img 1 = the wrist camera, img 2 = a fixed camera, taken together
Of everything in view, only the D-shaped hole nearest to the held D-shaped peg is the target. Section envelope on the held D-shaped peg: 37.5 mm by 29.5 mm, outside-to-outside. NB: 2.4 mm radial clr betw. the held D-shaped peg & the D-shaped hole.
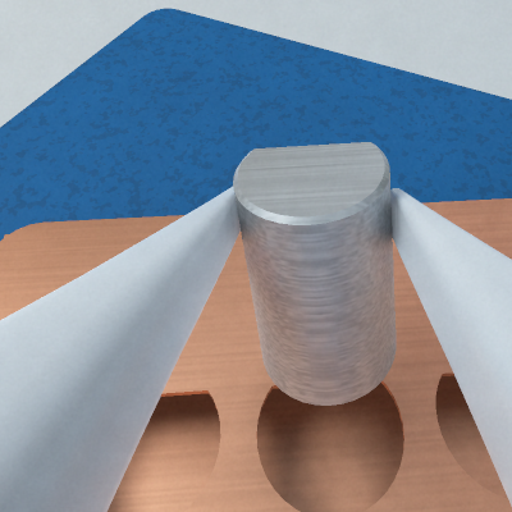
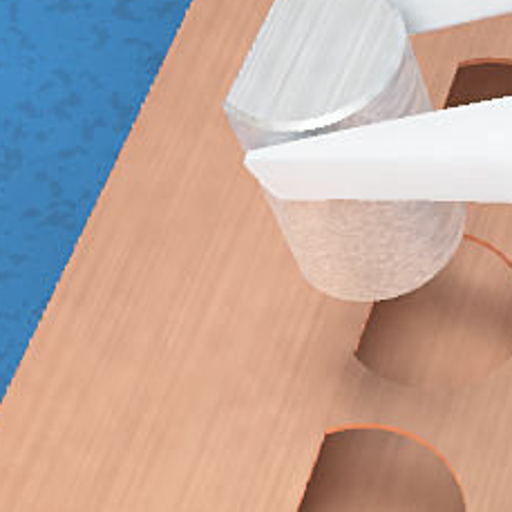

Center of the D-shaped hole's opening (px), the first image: x=330, y=429
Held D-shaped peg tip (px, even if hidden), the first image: x=329, y=344
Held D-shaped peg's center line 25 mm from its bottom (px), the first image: x=322, y=277
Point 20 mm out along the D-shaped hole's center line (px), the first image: x=332, y=396
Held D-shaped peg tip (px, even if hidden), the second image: x=378, y=228
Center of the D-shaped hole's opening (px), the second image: x=432, y=306
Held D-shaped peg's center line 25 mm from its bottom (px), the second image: x=349, y=157
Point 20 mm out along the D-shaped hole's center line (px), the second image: x=434, y=253
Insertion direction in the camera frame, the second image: [-0.07, 0.57, 0.82]
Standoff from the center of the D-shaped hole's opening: 24.0 mm
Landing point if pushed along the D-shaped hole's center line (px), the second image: x=379, y=293
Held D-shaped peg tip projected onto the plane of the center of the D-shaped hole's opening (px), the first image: x=327, y=385
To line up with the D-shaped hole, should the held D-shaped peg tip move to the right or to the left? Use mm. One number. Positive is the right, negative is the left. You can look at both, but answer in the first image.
+1.5
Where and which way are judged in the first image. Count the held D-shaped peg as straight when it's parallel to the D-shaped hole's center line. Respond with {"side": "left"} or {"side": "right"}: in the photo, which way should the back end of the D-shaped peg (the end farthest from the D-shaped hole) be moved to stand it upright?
{"side": "right"}
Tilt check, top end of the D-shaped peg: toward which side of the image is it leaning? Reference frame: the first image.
Left
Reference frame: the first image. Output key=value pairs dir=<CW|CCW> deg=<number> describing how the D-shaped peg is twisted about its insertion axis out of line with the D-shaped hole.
dir=CW deg=5
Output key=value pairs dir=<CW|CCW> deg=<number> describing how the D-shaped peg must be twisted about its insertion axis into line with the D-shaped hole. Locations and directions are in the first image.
dir=CCW deg=5
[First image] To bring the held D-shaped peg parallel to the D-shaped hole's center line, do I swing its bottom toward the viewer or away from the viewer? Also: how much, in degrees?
11° away
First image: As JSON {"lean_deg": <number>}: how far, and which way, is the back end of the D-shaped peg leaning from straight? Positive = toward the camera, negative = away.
{"lean_deg": -11}
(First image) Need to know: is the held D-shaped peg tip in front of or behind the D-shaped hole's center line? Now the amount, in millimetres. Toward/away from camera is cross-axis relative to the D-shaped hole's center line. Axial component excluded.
12.0 mm behind
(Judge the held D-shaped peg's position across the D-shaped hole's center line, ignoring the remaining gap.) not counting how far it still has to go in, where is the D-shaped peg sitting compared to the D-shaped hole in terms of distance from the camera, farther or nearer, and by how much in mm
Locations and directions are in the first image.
farther, 12.0 mm
